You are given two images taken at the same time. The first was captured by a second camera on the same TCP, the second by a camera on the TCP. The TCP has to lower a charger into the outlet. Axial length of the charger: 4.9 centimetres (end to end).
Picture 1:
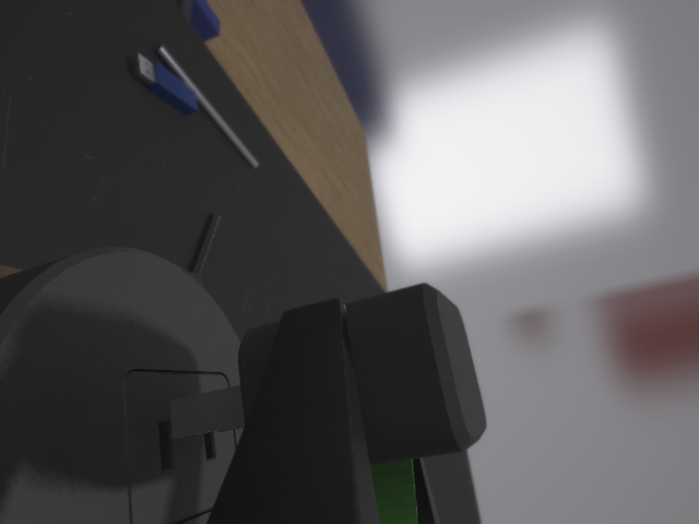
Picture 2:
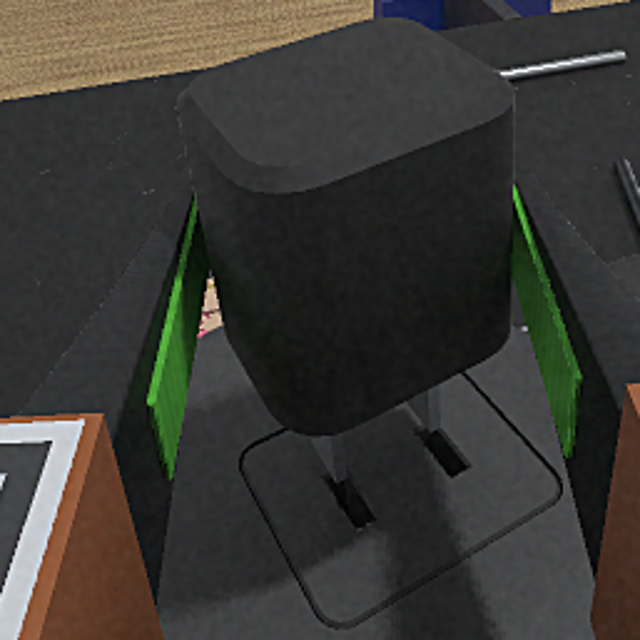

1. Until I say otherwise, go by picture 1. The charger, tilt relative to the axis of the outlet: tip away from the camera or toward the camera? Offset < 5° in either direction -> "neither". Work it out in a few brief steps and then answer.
If it were straight, the charger would be seen about 55° from end-on
It's seen about 53° from end-on
Its tail end leans 55 - 53 = 2° toward the camera, so its tip points away from the camera
So: neither
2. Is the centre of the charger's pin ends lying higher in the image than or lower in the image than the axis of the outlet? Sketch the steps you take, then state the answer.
Tip at (195, 417), outlet at (189, 441)
Gap along the axis ≈ 2.0 mm
Pushed straight in, it lands at (186, 419)
Its miss has a component of 22.6 px up in the image
Scale that way ≈ 5.71 px/mm
Offset = 22.6 / 5.71 = 4.0 mm
So: higher
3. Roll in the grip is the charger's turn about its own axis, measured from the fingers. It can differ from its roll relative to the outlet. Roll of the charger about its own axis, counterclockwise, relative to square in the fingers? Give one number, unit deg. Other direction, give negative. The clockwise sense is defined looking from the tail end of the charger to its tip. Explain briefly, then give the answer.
Across its tip, its midline runs from (194, 399) to (197, 435)
Square in the fingers, that would run from (199, 401) to (192, 434)
So it's rolled about 27° counterclockwise
So: 27
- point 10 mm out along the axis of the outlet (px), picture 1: (237, 432)
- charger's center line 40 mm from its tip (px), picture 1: (407, 374)
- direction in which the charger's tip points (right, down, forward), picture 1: [-0.92, 0.25, 0.31]
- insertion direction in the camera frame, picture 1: [-0.93, 0.24, 0.27]
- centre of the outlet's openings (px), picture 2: (396, 471)
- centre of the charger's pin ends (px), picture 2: (376, 437)
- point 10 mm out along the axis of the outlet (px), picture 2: (395, 412)
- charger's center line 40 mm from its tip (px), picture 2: (348, 161)
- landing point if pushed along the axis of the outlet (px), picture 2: (377, 448)
